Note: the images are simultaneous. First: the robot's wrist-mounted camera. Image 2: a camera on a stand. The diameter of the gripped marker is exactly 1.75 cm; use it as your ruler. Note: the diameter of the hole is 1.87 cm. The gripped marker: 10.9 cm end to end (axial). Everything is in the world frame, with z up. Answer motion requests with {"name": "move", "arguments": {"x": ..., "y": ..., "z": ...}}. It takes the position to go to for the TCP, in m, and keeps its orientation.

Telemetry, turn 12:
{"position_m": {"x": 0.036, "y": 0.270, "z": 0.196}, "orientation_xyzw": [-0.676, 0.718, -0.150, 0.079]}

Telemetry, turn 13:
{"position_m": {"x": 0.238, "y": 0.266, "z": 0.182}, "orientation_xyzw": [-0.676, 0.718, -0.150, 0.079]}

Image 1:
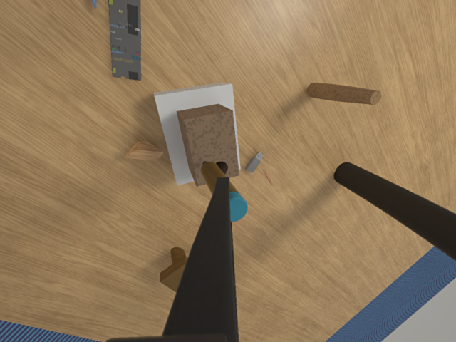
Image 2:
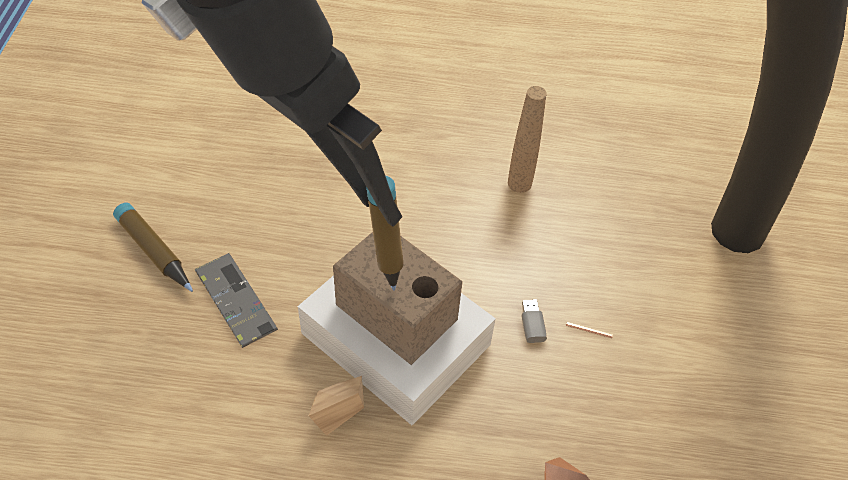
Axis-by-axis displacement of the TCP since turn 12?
{"x": 0.202, "y": -0.004, "z": -0.014}

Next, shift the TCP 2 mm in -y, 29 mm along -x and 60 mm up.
{"name": "move", "arguments": {"x": 0.209, "y": 0.264, "z": 0.242}}
